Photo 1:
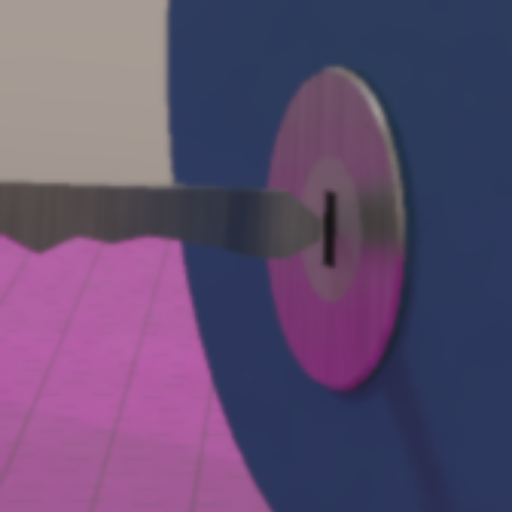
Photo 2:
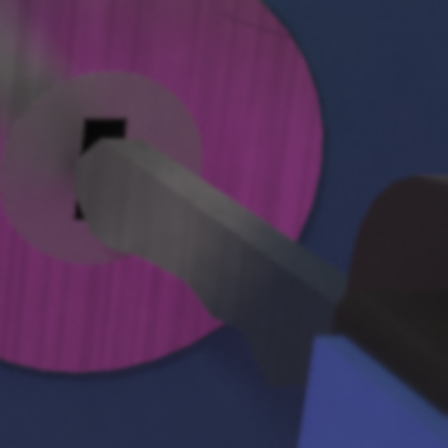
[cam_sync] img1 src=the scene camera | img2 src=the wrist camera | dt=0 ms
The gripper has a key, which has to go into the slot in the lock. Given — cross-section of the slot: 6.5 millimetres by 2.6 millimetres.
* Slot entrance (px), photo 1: (330, 229)
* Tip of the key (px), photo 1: (315, 228)
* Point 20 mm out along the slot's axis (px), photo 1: (101, 230)
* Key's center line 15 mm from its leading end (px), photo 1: (144, 222)
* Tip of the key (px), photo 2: (95, 175)
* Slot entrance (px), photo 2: (100, 169)
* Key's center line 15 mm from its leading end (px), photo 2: (210, 263)
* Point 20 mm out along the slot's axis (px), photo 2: (259, 303)
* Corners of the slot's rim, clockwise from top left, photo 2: (83, 117), (127, 117), (116, 219), (73, 220)
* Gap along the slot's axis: 1.0 mm
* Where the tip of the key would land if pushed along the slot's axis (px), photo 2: (88, 169)
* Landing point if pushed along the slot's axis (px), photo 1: (326, 228)

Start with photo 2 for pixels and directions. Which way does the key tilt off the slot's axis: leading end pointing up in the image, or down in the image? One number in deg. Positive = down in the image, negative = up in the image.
2

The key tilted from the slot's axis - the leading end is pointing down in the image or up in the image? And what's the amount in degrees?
2° down

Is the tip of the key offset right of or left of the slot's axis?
Left

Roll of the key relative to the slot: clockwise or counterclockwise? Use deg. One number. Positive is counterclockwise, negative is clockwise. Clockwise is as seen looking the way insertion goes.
-1

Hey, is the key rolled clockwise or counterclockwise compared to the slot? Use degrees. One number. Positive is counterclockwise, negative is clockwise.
-1

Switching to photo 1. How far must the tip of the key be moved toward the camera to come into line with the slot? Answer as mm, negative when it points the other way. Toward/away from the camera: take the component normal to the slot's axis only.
0.7

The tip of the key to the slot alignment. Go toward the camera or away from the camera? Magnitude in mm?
0.7 mm toward

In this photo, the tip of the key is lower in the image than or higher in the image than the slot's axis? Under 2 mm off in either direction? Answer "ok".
ok
